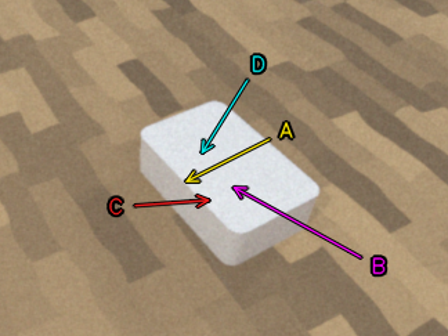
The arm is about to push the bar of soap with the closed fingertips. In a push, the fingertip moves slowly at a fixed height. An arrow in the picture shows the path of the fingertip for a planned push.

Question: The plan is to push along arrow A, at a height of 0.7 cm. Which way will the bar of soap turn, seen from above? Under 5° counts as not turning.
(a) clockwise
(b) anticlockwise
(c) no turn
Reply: b
